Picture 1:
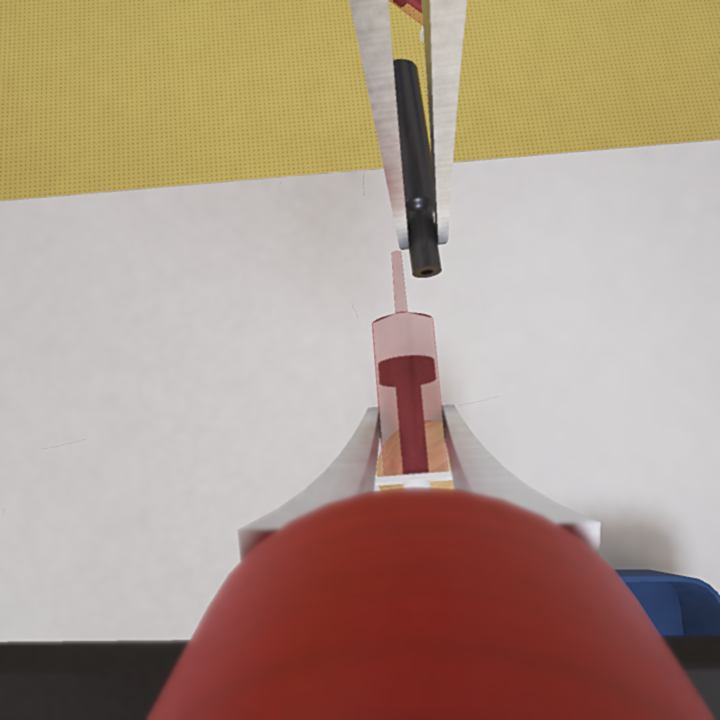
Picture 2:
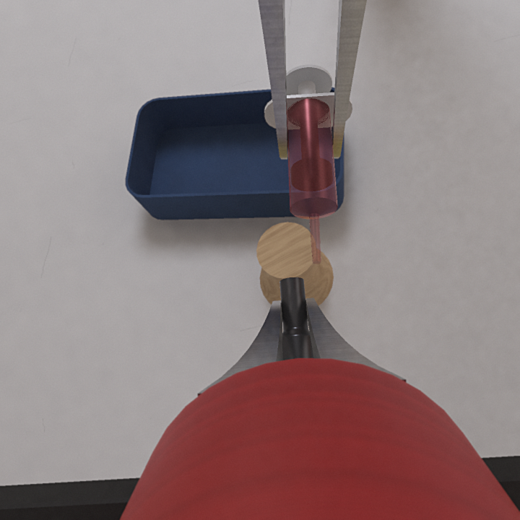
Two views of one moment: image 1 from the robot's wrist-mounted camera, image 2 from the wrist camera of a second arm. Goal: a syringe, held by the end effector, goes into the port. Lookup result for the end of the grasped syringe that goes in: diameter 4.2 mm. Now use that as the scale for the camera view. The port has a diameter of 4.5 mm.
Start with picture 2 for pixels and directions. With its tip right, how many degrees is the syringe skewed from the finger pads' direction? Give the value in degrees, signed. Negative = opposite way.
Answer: 3

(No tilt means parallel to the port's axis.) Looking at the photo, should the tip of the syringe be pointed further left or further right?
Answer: It should be pointed further right.

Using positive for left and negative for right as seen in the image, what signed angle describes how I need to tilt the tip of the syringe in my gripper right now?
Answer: -2°

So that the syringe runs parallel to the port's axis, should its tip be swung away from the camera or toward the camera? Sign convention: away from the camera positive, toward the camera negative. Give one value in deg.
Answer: 0

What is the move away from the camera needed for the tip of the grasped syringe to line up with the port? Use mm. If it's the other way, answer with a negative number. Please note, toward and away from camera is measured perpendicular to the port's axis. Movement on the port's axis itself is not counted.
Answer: 20

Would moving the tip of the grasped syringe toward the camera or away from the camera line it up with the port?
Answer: Away
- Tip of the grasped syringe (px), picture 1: (396, 252)
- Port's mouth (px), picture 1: (427, 272)
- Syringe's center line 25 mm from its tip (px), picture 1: (402, 326)
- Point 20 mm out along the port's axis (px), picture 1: (434, 325)
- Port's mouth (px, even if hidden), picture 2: (291, 281)
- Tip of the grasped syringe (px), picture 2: (316, 262)
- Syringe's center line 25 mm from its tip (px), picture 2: (313, 205)
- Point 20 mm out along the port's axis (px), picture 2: (288, 239)
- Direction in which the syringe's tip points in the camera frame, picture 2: [0.02, 0.94, -0.34]
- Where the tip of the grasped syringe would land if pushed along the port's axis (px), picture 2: (316, 263)
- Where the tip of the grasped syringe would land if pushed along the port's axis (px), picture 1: (396, 252)
